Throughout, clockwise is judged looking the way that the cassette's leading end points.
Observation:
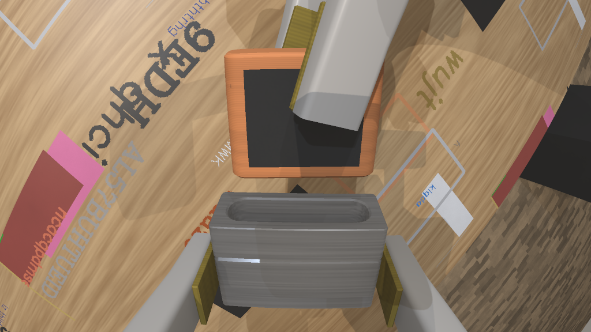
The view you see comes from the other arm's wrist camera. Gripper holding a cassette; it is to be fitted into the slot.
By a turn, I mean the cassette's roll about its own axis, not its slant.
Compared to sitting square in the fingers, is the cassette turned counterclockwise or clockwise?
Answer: clockwise
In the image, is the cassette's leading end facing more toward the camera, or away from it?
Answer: away
